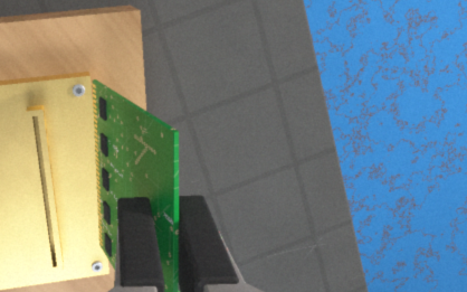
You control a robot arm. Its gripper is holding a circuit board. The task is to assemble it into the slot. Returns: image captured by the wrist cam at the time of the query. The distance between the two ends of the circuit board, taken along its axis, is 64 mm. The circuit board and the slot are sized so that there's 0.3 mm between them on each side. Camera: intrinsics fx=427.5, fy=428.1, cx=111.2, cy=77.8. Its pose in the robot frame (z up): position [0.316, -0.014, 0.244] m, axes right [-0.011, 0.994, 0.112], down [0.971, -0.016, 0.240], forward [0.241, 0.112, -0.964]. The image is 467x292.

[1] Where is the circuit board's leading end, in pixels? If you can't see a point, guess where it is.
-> (97, 165)
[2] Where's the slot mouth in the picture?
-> (45, 195)
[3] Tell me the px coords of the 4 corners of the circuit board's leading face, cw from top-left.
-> (92, 83), (96, 83), (102, 240), (99, 241)
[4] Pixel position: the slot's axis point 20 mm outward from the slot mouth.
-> (43, 221)
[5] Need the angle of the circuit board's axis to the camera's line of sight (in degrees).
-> 31
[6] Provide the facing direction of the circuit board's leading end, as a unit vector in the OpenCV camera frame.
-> [-0.36, -0.20, 0.91]
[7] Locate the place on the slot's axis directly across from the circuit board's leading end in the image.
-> (44, 207)
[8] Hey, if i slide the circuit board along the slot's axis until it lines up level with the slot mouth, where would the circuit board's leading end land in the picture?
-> (95, 155)
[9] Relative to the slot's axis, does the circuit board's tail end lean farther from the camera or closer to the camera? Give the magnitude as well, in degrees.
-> 1° closer
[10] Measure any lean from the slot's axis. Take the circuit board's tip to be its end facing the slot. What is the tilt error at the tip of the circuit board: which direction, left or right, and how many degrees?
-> Left, 15°
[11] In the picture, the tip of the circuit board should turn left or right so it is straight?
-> right
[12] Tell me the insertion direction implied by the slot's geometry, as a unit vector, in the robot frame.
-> [0.00, 0.00, -1.00]
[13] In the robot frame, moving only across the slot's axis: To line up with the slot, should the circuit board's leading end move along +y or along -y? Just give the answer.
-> -y
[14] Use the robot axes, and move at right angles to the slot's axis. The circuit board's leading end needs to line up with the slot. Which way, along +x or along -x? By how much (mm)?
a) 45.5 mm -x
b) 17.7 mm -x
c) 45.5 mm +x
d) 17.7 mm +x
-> d
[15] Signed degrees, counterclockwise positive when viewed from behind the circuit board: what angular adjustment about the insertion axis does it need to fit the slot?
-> +3
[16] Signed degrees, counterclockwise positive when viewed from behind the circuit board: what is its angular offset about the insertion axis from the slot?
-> -3
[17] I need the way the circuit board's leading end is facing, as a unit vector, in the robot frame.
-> [0.02, -0.26, -0.97]
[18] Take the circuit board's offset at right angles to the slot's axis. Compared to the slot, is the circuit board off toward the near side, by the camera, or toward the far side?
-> Toward the near side, 17.1 mm.
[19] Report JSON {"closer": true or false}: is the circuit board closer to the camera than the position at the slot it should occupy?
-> {"closer": true}
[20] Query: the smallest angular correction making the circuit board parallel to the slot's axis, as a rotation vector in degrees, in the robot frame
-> [15, 1, 0]
